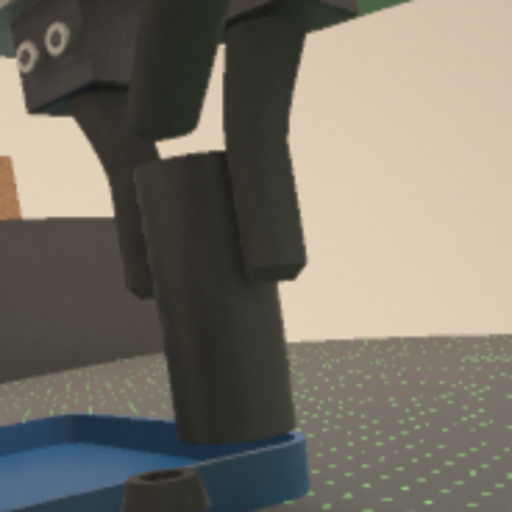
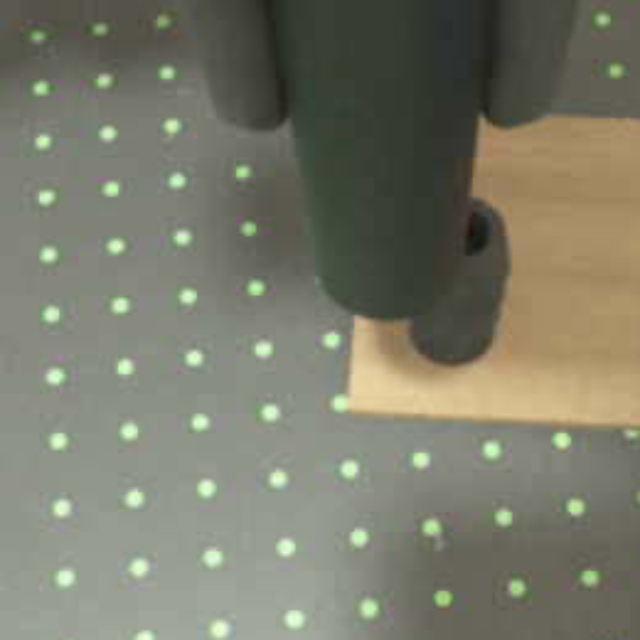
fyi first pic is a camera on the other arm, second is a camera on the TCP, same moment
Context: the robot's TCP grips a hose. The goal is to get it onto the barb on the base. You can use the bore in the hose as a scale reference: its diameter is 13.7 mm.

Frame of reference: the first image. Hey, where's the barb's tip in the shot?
(161, 475)
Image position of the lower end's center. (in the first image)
(237, 432)
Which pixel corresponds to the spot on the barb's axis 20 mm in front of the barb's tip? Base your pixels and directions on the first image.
(142, 337)
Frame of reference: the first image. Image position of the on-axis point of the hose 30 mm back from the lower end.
(204, 218)
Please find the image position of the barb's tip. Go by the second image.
(463, 232)
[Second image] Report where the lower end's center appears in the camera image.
(387, 256)
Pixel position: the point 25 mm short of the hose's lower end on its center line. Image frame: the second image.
(383, 54)
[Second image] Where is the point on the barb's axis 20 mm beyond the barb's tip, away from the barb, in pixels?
(480, 93)
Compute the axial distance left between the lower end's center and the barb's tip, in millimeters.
5 mm
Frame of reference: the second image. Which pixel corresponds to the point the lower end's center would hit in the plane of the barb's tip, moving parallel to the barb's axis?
(388, 284)
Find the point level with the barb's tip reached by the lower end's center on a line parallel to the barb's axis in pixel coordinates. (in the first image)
(241, 469)
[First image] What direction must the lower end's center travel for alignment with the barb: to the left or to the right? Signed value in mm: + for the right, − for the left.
-11
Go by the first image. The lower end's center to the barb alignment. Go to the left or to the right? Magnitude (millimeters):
Left, 11 mm
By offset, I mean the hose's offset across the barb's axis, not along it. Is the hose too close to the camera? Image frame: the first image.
Yes.
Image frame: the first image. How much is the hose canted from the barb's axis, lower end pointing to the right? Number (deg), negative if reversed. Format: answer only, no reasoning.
1
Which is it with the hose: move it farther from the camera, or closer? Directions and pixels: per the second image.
Move it farther from the camera, 8 mm.
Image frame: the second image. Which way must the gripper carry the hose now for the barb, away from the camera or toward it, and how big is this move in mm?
Away from the camera, 8 mm.
